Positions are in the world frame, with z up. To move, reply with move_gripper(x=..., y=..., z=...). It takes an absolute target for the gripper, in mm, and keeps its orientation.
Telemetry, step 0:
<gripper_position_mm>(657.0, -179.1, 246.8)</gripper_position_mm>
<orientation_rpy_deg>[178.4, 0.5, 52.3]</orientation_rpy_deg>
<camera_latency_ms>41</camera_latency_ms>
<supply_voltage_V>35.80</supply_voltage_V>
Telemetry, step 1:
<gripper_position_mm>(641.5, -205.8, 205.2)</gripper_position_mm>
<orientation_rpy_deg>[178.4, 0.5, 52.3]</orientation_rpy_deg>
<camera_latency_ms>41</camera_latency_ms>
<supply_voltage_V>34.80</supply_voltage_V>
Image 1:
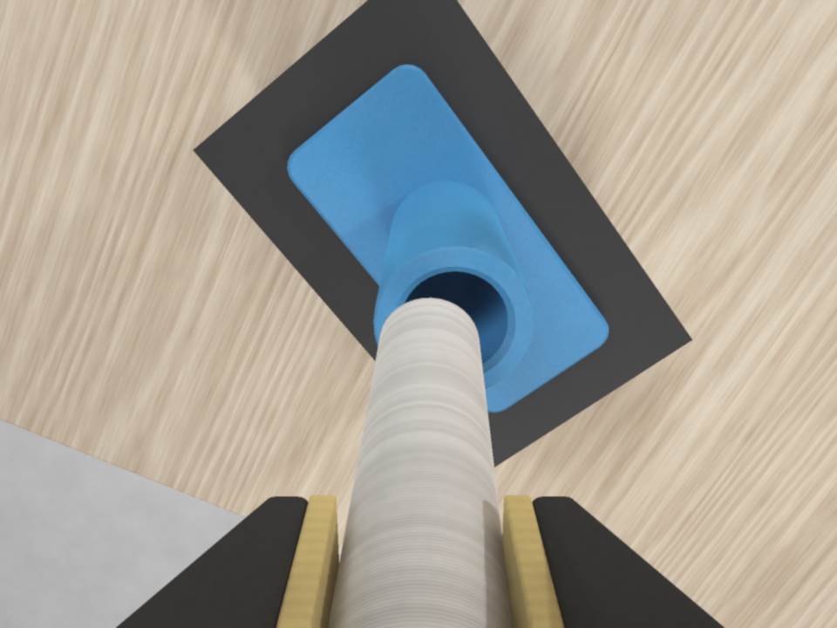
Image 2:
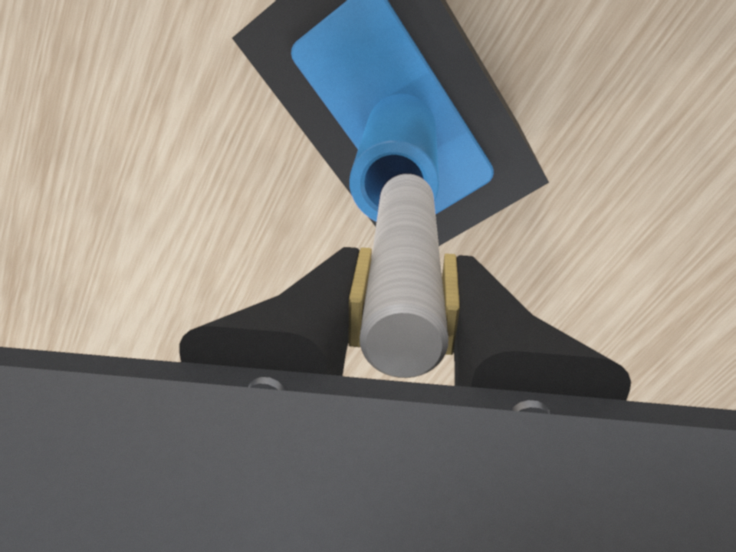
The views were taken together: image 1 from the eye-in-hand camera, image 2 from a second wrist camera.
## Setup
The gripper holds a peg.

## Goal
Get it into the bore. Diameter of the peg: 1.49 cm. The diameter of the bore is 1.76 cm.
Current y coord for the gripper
-205.8 mm

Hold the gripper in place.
move_gripper(x=641.5, y=-205.8, z=205.2)

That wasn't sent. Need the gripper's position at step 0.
(657.0, -179.1, 246.8)
